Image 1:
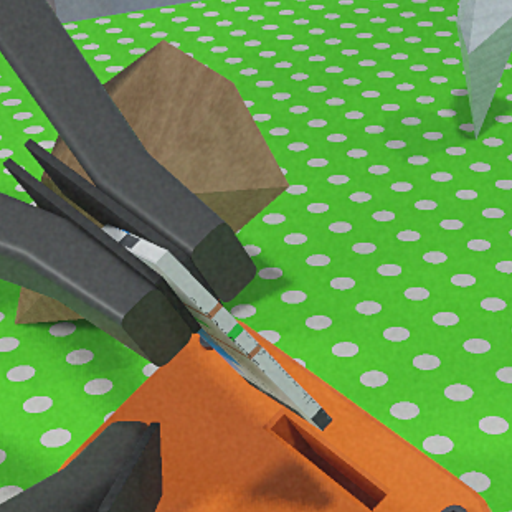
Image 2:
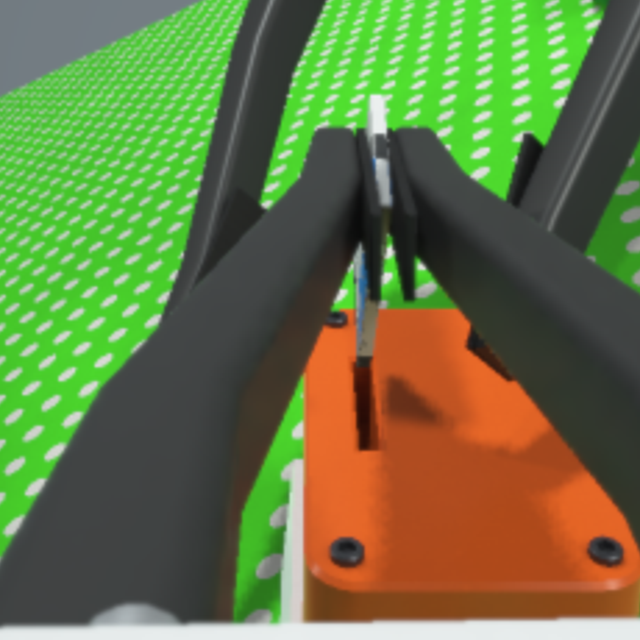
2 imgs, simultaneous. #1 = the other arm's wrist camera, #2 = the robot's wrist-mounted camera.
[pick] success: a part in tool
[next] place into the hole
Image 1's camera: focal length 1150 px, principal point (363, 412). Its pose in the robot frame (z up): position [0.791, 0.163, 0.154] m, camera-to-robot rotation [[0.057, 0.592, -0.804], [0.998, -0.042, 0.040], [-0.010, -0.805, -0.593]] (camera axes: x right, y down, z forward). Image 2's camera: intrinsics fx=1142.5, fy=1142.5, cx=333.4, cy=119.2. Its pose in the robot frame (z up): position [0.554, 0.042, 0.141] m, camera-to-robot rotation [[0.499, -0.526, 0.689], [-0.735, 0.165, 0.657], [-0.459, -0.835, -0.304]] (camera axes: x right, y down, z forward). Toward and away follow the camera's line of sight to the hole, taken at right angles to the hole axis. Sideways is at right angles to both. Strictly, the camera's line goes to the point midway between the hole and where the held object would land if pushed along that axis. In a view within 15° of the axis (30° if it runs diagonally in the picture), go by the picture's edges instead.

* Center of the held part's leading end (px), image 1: (290, 401)
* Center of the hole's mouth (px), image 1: (324, 457)
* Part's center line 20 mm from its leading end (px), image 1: (193, 305)
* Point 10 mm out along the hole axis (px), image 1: (295, 422)
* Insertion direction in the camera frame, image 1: [0.38, 0.53, 0.76]
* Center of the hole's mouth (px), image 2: (365, 400)
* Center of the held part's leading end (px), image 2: (361, 306)
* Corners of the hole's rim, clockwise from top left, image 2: (351, 358), (371, 358), (380, 448), (358, 448)
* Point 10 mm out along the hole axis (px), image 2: (367, 344)
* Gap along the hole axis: 15.7 mm
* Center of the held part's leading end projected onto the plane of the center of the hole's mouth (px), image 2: (359, 394)
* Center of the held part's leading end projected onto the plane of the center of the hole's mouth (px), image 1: (335, 458)
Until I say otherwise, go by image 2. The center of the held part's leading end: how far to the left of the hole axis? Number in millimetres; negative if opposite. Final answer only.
1.0
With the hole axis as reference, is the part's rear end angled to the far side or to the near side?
Near side
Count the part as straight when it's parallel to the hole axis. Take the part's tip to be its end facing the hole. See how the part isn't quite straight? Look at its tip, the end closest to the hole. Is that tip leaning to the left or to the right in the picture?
Left
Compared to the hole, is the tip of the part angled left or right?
Left.
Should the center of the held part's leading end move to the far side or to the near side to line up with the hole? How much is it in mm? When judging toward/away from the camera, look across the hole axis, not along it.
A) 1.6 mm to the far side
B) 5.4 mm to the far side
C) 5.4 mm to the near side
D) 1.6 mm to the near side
D
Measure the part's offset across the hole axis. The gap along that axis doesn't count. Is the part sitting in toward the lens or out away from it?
out
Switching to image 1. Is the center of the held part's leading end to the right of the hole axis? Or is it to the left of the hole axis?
Right
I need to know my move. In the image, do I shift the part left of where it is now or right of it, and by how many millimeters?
Left of it, 1.2 mm
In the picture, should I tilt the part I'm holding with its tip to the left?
Yes
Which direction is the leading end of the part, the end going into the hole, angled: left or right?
right
